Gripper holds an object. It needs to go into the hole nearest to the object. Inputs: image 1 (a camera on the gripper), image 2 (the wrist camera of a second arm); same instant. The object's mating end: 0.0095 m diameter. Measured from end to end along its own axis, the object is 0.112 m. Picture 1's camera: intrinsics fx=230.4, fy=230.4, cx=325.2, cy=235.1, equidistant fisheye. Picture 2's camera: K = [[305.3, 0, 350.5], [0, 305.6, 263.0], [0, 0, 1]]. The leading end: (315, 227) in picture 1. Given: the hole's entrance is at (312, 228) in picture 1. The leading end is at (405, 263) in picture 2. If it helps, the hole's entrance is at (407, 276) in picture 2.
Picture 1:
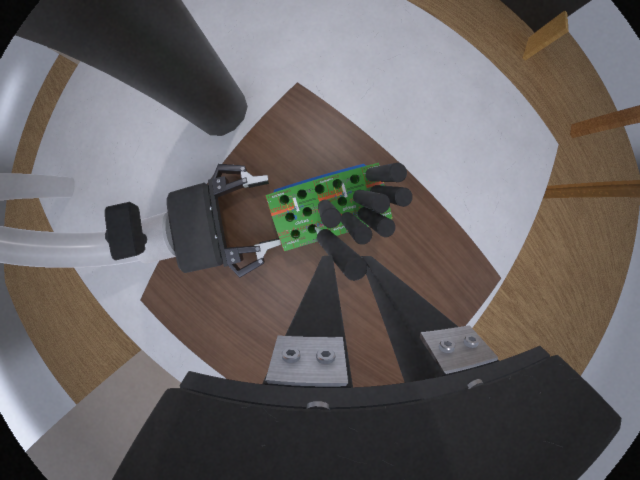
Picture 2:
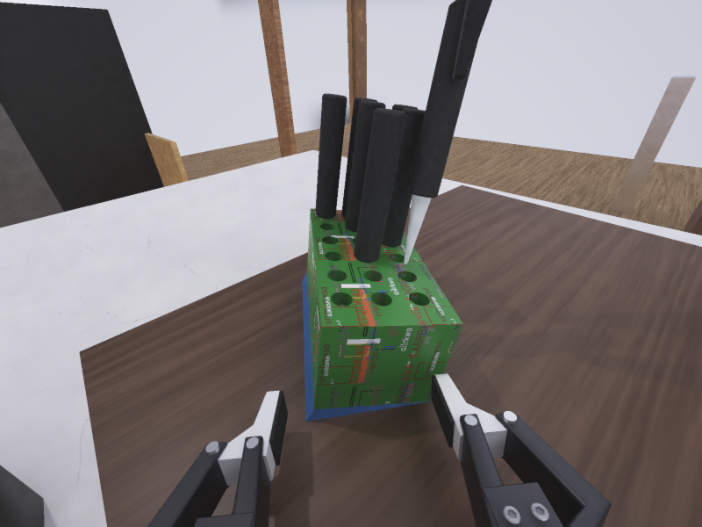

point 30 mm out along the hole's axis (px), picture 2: (420, 225)
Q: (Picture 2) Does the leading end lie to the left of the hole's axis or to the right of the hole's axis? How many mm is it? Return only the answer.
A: left, 2.6 mm
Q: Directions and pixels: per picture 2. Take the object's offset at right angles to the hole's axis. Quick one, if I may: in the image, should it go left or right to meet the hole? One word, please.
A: right
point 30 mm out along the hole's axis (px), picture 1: (312, 235)
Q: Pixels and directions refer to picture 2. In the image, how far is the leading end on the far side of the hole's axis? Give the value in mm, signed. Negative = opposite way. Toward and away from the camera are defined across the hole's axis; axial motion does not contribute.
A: 3.1
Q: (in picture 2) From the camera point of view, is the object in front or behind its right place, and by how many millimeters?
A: Behind, 3.1 mm
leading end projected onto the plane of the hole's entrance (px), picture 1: (315, 226)
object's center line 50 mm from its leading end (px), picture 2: (429, 166)
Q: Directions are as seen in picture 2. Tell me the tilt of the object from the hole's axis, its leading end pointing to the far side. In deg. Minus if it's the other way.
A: -11
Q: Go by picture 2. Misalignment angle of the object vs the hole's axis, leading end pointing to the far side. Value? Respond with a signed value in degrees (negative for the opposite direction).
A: -11
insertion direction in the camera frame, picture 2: [-0.12, 0.84, 0.52]
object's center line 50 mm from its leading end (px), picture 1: (328, 241)
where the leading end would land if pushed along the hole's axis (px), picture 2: (403, 272)
